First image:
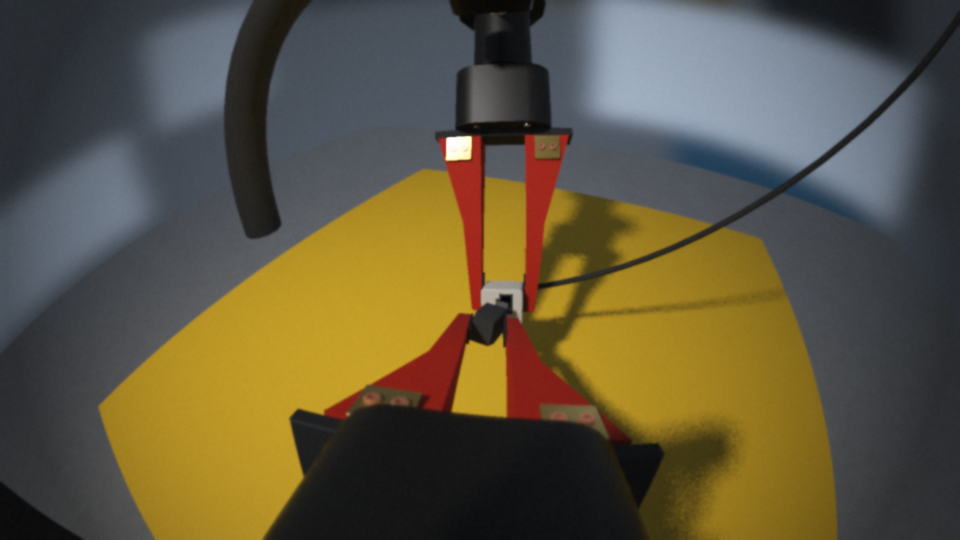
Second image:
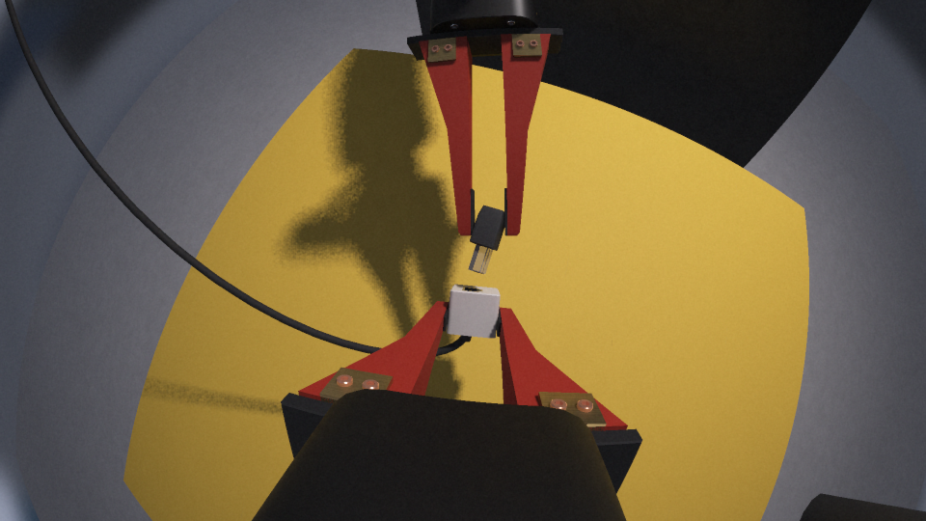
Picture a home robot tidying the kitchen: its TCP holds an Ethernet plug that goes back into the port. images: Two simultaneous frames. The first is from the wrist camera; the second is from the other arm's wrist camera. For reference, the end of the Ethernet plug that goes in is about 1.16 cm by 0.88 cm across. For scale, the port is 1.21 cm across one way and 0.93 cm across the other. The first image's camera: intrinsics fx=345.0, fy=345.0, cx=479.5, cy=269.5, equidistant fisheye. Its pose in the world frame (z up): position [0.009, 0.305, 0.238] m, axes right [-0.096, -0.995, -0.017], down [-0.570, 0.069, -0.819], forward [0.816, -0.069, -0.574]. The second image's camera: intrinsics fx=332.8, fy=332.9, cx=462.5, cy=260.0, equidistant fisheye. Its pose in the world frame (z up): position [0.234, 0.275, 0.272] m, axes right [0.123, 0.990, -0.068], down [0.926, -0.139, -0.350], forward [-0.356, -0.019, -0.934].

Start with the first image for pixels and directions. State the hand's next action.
Swing the Ethernet plug's back end 11° right and 5° toward the camera, pivoting on its tip. Roll it 12° counterclockwise, as seen from its back end. Shift the Ethernet plug 1 mm right and 1 mm toward the camera. Then slide it straight in.
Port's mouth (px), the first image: (505, 304)
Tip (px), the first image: (501, 310)
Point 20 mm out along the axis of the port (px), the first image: (503, 313)
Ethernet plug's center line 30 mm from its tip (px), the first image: (485, 327)
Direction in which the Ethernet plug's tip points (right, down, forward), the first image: [0.36, -0.21, 0.91]
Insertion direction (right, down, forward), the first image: [0.15, -0.20, 0.97]
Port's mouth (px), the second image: (470, 289)
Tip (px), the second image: (475, 271)
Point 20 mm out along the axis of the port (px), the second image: (474, 254)
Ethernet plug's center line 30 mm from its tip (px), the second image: (491, 221)
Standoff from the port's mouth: 11 mm
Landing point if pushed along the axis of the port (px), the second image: (473, 289)
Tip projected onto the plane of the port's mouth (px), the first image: (503, 305)
